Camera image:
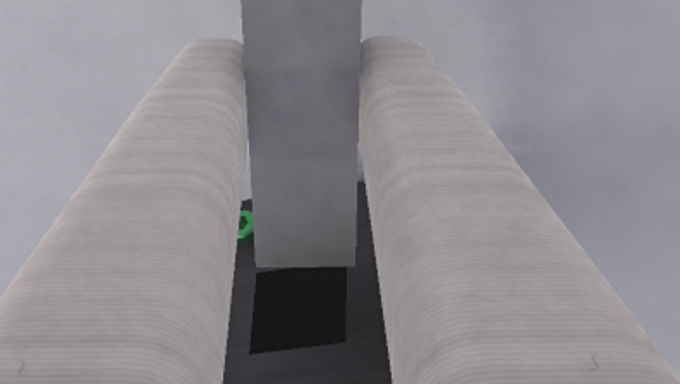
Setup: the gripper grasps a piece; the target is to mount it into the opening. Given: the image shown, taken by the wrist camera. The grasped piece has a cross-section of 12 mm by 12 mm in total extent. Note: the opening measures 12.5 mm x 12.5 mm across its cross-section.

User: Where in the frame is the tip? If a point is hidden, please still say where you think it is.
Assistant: (304, 230)
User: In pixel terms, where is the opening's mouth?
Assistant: (299, 306)
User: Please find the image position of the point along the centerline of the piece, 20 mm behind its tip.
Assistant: (303, 115)
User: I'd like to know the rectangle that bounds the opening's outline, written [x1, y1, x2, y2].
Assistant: [249, 259, 347, 354]
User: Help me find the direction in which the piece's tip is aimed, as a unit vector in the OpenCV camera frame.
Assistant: [0.02, 0.78, 0.62]
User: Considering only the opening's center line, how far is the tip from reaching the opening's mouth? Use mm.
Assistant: 10.4 mm
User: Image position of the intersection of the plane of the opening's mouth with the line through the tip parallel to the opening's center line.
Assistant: (327, 280)
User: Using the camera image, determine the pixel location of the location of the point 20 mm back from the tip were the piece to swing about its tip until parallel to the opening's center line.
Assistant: (255, 121)
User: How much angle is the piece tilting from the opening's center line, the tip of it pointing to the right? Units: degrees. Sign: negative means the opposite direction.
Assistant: -15
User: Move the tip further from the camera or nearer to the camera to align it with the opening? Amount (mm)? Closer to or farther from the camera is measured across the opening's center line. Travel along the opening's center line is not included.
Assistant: 1.6 mm nearer
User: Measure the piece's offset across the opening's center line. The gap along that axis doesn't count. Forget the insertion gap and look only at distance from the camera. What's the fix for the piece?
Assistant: Move it toward the camera.
